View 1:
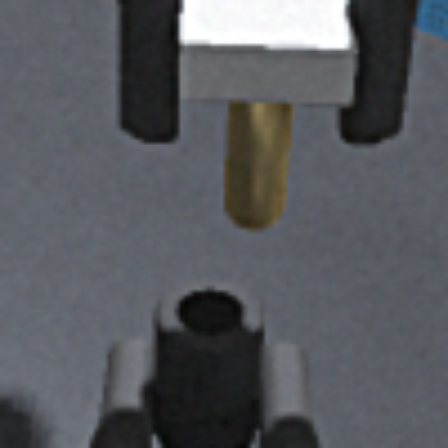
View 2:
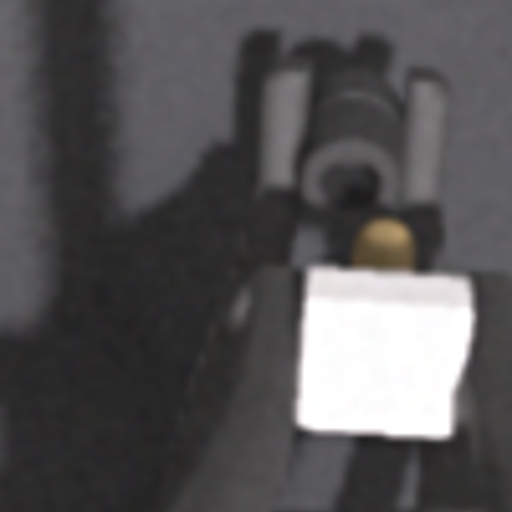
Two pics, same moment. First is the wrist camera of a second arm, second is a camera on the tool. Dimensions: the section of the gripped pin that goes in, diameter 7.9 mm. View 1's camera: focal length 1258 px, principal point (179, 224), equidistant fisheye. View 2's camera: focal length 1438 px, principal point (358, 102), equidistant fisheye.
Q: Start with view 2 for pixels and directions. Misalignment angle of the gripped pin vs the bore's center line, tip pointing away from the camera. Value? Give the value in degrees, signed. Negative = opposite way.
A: 2
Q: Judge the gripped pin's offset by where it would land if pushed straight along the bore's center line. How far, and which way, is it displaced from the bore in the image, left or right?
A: 5 mm right
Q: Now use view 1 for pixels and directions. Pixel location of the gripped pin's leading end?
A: (252, 224)
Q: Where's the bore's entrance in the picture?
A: (210, 311)
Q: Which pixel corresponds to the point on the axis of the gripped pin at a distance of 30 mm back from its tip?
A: (266, 12)
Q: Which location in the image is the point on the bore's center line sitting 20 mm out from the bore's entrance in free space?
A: (215, 190)
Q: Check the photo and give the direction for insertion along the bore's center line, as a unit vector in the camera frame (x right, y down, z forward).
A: [-0.01, 0.80, 0.60]
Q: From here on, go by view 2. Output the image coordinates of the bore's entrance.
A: (350, 185)
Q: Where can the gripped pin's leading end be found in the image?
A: (384, 233)
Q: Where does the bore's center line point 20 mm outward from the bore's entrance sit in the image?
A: (345, 265)
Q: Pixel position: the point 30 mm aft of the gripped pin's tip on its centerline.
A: (382, 368)
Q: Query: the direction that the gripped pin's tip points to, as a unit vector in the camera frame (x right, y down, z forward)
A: [0.02, -0.47, 0.88]
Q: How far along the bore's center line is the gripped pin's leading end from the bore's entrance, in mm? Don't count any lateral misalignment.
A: 14 mm
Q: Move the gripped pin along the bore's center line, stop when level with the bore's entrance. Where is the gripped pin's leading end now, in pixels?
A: (385, 179)
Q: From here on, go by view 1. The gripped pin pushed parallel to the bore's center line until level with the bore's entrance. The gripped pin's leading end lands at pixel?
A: (247, 306)
